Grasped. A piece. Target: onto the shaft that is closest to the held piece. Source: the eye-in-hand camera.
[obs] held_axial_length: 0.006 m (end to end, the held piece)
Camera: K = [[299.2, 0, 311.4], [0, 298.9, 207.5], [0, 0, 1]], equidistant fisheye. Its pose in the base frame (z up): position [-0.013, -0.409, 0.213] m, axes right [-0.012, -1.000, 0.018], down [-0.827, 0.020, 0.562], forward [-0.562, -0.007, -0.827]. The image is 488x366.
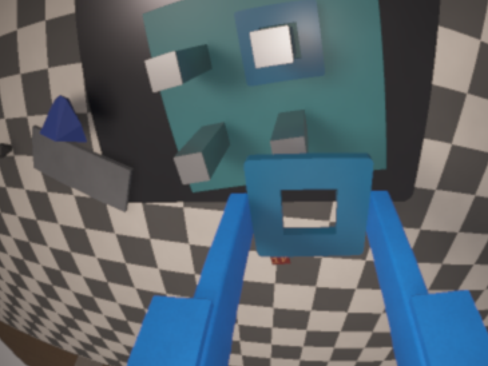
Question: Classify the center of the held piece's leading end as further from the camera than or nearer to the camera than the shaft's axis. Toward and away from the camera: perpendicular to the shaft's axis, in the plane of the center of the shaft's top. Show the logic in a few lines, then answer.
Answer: Leading end at [309, 205], shaft at [289, 154]
Gap along the axis ≈ 37.4 mm
Pushed straight on, it lands at [308, 169]
Its miss has a component of 14.1 px further from the camera
Scale that way ≈ 1.6 px/mm
Offset = 14.1 / 1.6 = 8.8 mm
Answer: Further

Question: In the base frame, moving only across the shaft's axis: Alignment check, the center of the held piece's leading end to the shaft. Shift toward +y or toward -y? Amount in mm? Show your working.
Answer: Move to the right ≈ -11.1 mm, along [-0.07, -1.00, 0.00]
Move further from the camera ≈ -8.8 mm, along [-1.00, 0.07, 0.00]
y: -11.1 × -1.0 + -8.8 × 0.07 = 10.5 mm
Answer: +y, 10.5 mm

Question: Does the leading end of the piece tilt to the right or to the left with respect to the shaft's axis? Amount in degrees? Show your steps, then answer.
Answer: Leading end at [309, 205]
10 mm back along its center line: [309, 218]
If it were straight, that would be at [309, 218]
The difference has a component of 0.0 px to the left
At about 2.3 px/mm, that's 0.0 / 2.3 = 0.0 mm
Its tail end leans asin(0.0 / 10) = 0° that way
Answer: 0°

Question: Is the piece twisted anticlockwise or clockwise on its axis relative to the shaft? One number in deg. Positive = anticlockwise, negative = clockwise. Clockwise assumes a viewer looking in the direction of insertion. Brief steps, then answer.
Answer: Across its leading end, its midline runs from [252, 206] to [366, 204]
Matched to the shaft, that would run from [253, 212] to [366, 199]
So it's rolled about 6° clockwise
Answer: -6

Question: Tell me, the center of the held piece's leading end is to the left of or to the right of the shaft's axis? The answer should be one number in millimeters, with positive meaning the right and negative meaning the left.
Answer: 11.1

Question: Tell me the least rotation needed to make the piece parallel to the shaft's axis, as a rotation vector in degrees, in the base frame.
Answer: [0, 0, 0]

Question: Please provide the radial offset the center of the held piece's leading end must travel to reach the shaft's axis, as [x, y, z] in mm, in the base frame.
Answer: [9.6, 10.4, 0.0]

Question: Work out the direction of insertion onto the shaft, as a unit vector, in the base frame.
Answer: [0.00, 0.00, -1.00]

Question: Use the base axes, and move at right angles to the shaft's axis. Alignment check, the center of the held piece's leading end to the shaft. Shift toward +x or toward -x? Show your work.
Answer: Move to the right ≈ -11.1 mm, along [-0.07, -1.00, 0.00]
Move further from the camera ≈ -8.8 mm, along [-1.00, 0.07, 0.00]
x: -11.1 × -0.07 + -8.8 × -1.0 = 9.6 mm
Answer: +x
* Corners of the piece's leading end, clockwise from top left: [245, 154], [371, 152], [361, 247], [258, 249]
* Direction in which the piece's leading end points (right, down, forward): [-0.02, -0.56, 0.83]
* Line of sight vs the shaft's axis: 24°
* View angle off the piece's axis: 34°
